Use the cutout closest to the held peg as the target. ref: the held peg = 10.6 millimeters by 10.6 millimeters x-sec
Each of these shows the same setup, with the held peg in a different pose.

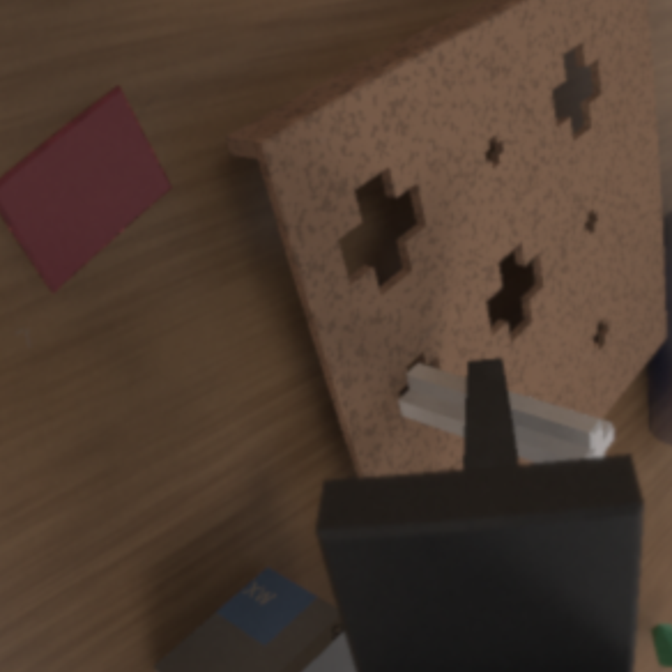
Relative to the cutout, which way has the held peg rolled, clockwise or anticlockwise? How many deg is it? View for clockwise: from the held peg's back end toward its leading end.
clockwise, 1 degree

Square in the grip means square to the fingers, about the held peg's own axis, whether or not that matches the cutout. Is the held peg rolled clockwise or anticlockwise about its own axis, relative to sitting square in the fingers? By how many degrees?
anticlockwise, 5 degrees
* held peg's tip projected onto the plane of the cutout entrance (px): [414, 390]
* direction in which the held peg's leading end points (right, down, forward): [-0.80, -0.23, 0.56]
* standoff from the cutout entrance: 0.2 mm

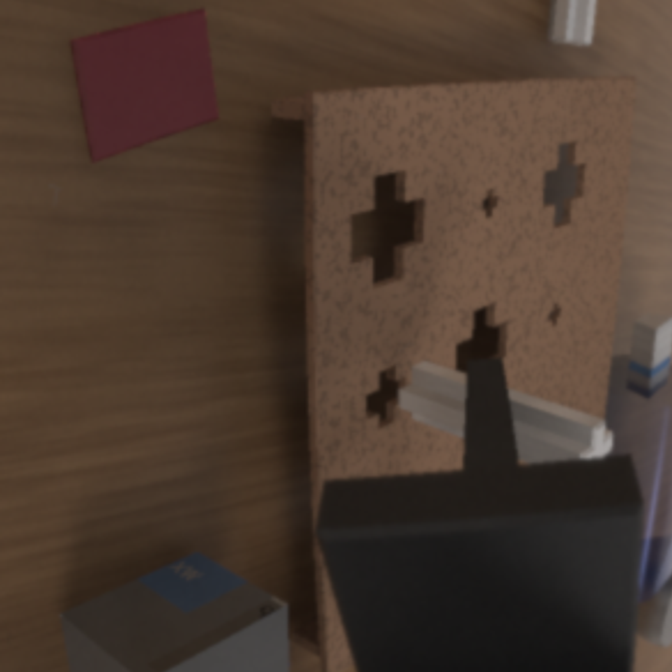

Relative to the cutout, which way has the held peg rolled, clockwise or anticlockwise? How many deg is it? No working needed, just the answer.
anticlockwise, 1 degree

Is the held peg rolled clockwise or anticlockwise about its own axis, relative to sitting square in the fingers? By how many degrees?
clockwise, 13 degrees
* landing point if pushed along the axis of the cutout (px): [390, 380]
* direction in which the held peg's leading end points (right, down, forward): [-0.79, -0.25, 0.56]
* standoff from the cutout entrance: 6.1 mm

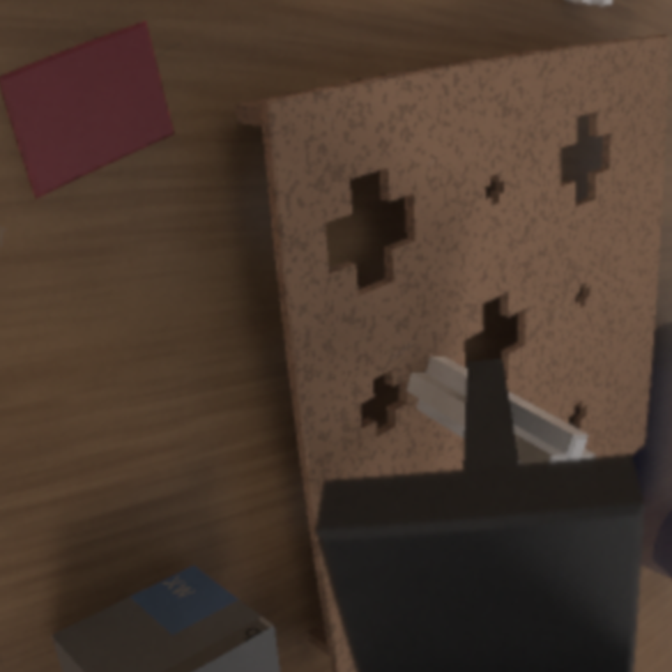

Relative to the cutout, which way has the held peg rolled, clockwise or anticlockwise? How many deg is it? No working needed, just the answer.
clockwise, 22 degrees

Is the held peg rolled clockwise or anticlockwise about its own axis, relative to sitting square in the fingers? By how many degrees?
clockwise, 29 degrees
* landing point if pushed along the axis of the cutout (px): [424, 380]
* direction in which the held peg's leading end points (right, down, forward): [-0.60, -0.32, 0.73]
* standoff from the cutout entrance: 1.1 mm

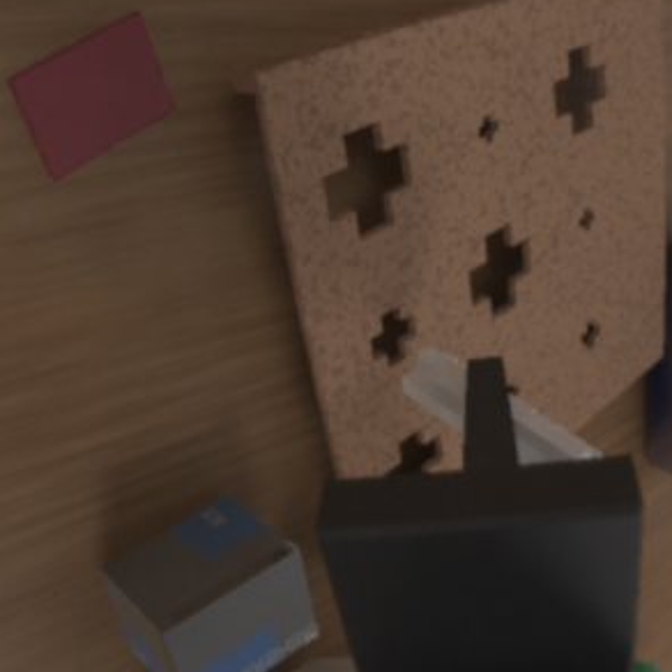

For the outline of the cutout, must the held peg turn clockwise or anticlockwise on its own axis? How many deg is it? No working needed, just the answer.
0 degrees

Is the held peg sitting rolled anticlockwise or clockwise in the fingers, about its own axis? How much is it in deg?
0 degrees
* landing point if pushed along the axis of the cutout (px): [380, 352]
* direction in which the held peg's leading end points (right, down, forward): [-0.69, -0.44, 0.58]
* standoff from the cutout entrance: 11.5 mm

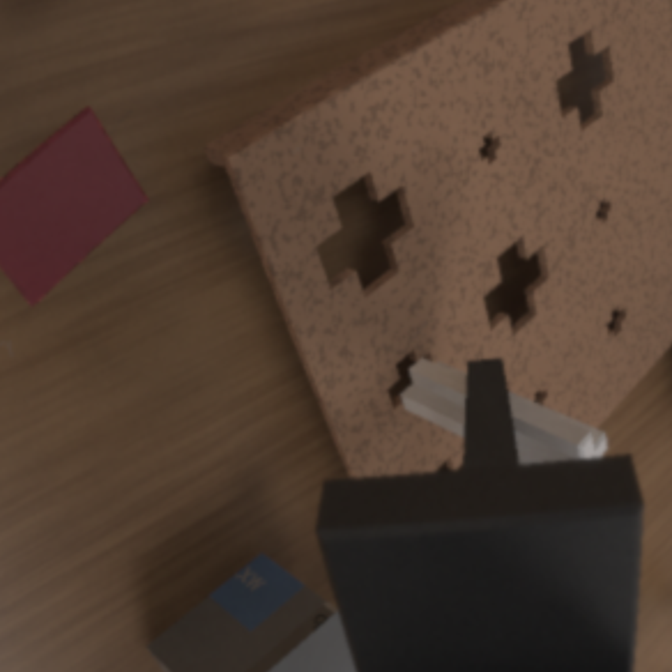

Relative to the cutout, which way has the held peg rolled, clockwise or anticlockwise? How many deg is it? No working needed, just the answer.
0 degrees

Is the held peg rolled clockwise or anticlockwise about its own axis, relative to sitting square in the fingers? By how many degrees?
anticlockwise, 9 degrees
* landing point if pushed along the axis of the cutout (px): [410, 379]
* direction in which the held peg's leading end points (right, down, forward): [-0.73, -0.30, 0.61]
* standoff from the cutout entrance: 2.4 mm

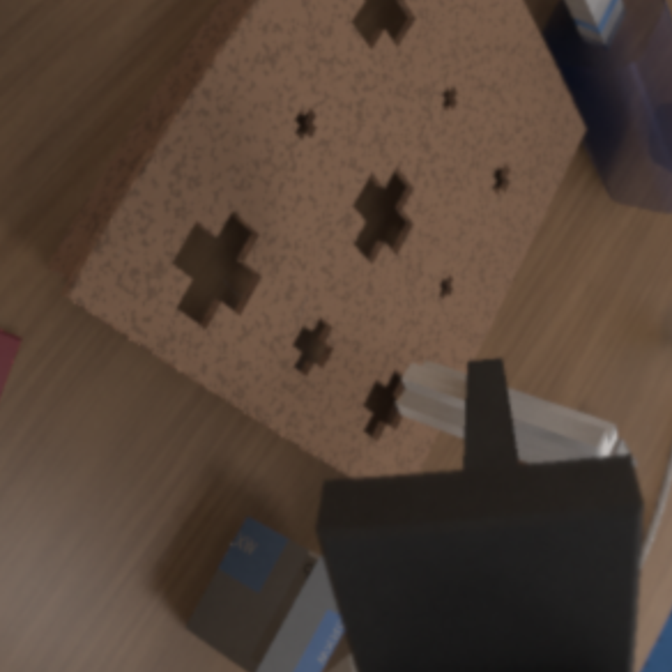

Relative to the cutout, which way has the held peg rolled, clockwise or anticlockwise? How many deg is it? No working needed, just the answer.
clockwise, 15 degrees

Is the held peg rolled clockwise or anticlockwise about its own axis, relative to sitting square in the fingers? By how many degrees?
anticlockwise, 20 degrees
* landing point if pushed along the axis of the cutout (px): [299, 346]
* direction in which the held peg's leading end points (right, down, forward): [-0.85, -0.28, 0.44]
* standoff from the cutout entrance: 29.2 mm

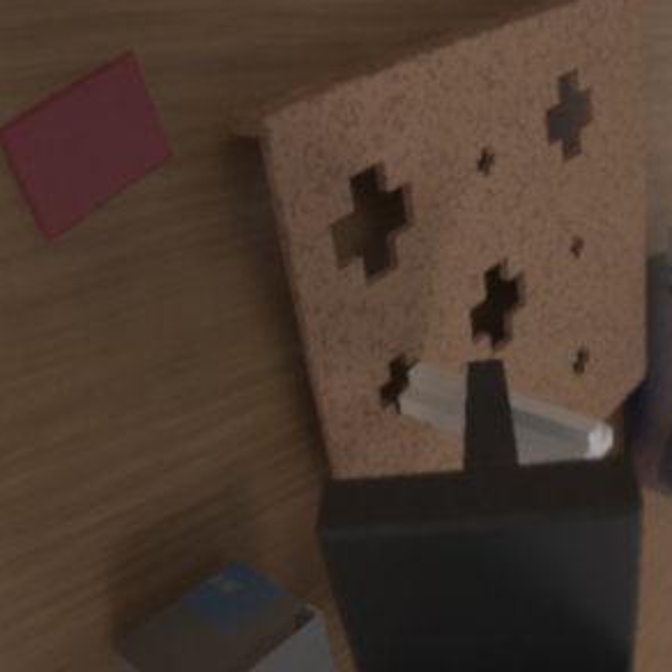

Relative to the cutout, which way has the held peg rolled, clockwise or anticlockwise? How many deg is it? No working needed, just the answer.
0 degrees

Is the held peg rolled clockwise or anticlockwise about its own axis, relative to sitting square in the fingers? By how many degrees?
0 degrees
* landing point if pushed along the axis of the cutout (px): [400, 383]
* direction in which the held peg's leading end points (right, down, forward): [-0.79, -0.25, 0.56]
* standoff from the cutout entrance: 3.7 mm

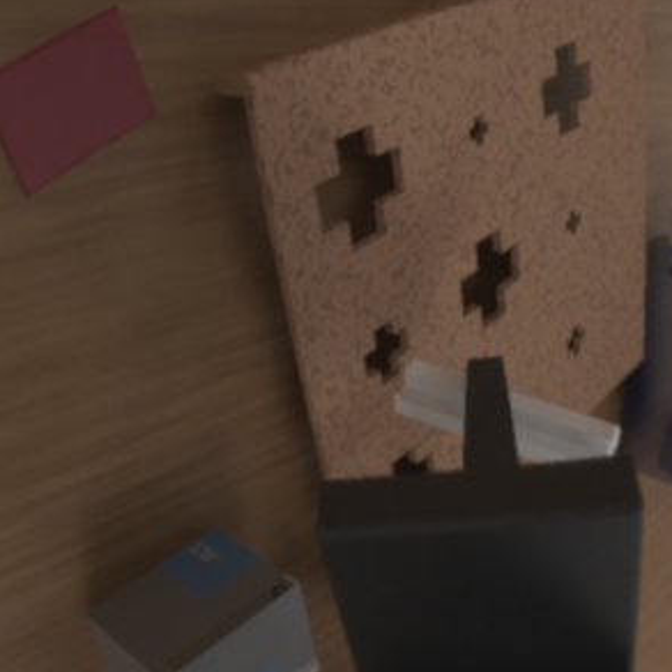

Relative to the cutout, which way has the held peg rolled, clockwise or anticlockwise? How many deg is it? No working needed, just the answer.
anticlockwise, 4 degrees

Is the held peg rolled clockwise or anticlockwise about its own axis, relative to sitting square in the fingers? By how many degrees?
anticlockwise, 6 degrees
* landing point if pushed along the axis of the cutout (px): [378, 374]
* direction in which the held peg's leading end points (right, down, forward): [-0.92, -0.30, 0.27]
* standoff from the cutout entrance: 6.9 mm
